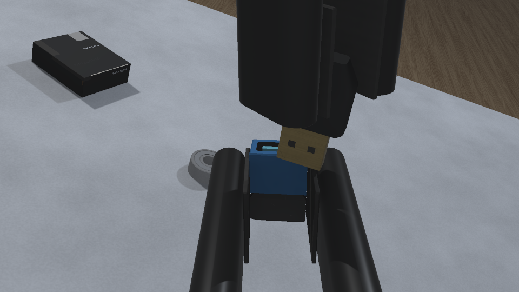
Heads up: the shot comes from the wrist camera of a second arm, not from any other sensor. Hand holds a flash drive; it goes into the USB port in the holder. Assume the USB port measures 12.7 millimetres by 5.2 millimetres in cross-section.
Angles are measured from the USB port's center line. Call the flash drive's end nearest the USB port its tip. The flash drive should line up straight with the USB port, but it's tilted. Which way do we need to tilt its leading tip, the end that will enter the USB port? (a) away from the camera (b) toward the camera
b

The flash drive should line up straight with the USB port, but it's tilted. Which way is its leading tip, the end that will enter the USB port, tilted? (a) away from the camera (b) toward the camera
a

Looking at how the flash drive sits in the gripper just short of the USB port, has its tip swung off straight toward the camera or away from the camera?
Its tip has swung 4.0° away from the camera.

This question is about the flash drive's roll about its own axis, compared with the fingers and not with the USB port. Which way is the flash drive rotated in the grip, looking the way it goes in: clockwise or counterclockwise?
counterclockwise

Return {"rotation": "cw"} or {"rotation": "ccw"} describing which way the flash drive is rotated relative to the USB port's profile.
{"rotation": "cw"}

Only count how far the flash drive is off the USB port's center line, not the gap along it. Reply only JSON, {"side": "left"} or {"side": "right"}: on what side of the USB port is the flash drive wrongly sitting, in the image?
{"side": "right"}

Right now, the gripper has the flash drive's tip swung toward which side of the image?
Left

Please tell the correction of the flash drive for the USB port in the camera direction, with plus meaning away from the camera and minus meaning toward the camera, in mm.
+8.8 mm
